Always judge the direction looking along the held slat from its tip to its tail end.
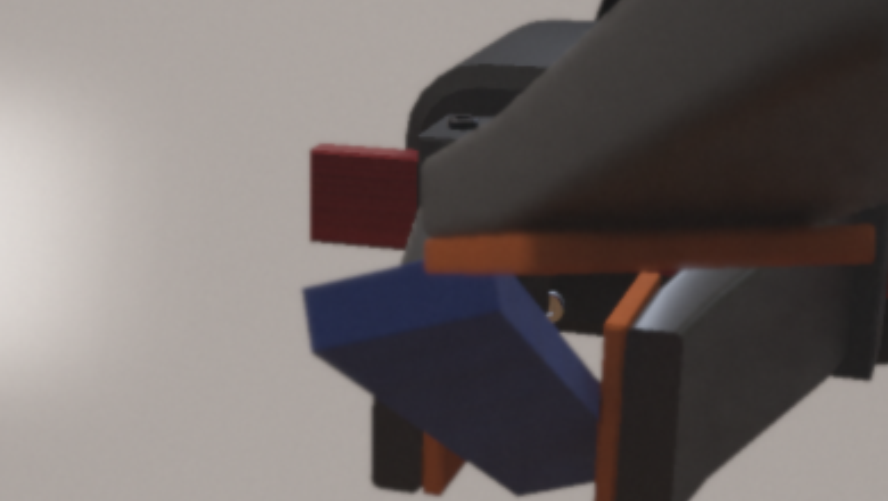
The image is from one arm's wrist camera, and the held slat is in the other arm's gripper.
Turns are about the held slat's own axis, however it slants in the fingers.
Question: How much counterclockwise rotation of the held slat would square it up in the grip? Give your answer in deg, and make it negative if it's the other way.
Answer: -19
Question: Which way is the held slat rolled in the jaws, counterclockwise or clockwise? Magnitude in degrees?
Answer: 19° counterclockwise
